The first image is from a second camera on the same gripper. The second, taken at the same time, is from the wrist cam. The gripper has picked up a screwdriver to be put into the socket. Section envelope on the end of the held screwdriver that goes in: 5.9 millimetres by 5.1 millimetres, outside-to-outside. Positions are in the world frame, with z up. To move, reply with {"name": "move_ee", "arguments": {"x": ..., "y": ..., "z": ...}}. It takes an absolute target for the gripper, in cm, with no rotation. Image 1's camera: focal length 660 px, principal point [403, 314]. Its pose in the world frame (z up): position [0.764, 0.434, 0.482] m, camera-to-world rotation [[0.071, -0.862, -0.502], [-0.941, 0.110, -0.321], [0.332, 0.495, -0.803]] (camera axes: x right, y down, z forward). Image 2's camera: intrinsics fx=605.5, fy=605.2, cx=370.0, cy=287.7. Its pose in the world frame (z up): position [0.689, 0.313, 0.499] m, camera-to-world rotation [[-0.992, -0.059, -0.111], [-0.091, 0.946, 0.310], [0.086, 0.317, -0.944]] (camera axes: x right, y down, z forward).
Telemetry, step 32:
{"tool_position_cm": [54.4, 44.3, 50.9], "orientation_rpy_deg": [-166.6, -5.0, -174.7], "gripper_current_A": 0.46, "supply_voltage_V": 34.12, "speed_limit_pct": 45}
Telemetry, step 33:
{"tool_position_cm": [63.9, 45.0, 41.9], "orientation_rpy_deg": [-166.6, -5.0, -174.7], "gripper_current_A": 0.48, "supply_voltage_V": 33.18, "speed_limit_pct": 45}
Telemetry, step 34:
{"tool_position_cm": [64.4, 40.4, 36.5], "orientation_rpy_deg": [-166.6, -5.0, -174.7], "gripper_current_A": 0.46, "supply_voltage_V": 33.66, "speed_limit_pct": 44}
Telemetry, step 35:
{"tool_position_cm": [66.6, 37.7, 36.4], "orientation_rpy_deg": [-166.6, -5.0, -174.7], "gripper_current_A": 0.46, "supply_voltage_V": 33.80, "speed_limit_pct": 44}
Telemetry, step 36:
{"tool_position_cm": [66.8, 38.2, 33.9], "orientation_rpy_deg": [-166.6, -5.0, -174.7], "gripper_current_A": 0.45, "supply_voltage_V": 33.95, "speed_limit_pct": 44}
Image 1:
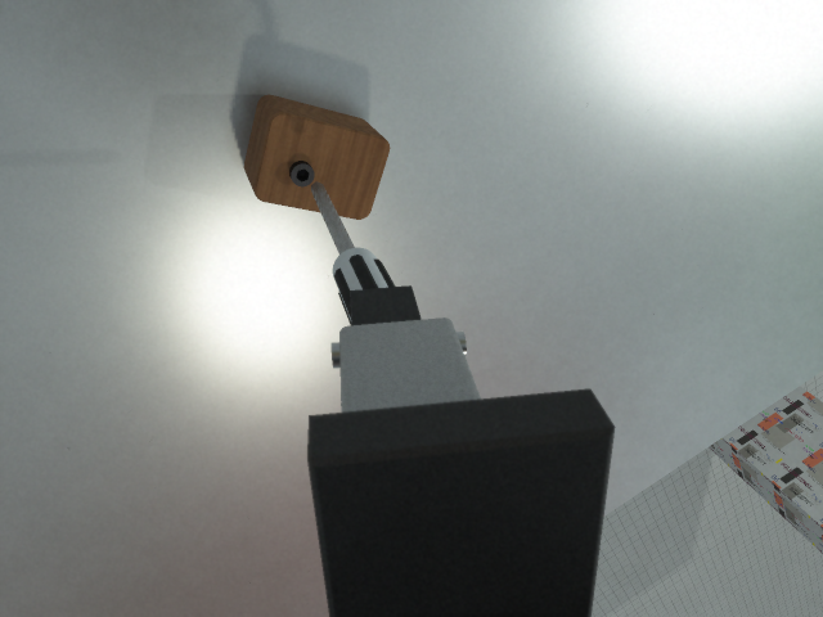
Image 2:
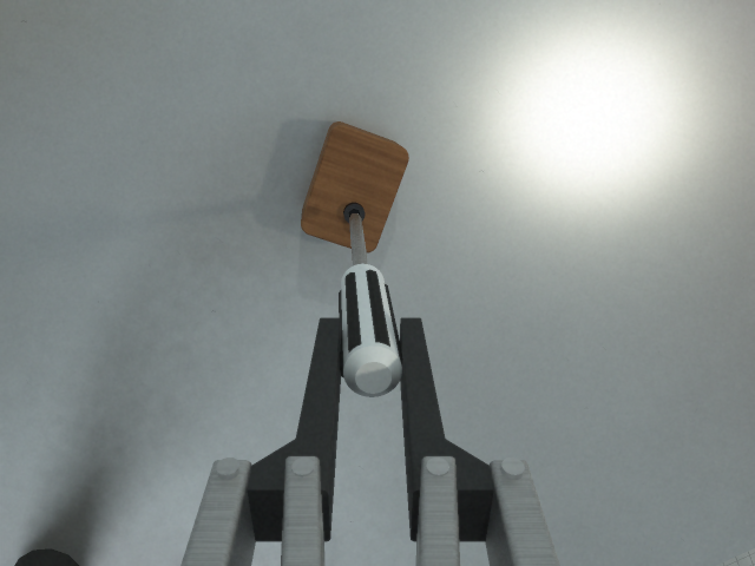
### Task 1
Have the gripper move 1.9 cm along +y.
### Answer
{"name": "move_ee", "arguments": {"x": 66.8, "y": 40.1, "z": 33.9}}

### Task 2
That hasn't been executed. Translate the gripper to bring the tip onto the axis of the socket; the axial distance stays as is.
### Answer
{"name": "move_ee", "arguments": {"x": 66.7, "y": 38.4, "z": 33.9}}
